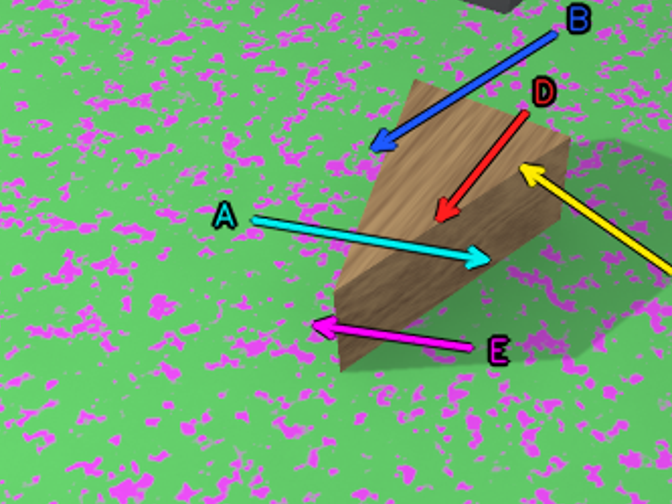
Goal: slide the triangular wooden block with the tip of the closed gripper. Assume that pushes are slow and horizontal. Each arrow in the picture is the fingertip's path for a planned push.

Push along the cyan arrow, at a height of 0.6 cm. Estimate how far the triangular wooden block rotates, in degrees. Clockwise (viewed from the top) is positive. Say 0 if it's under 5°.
-56
